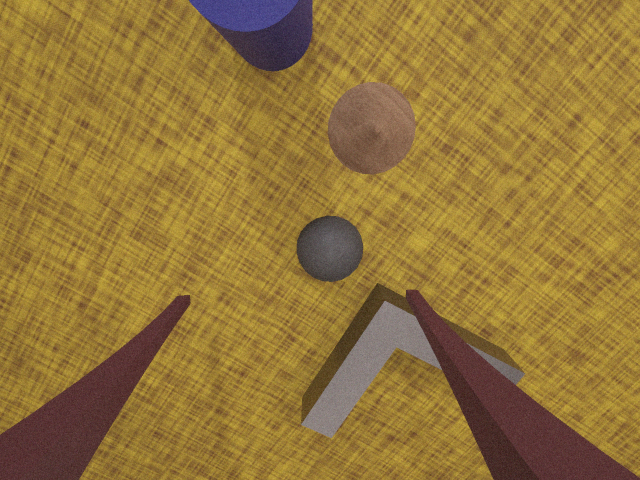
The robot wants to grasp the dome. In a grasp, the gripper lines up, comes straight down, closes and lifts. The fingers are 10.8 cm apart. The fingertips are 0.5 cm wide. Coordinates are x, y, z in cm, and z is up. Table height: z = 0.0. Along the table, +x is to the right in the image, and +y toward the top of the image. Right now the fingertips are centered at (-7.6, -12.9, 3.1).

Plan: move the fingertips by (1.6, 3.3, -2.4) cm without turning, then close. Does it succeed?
No
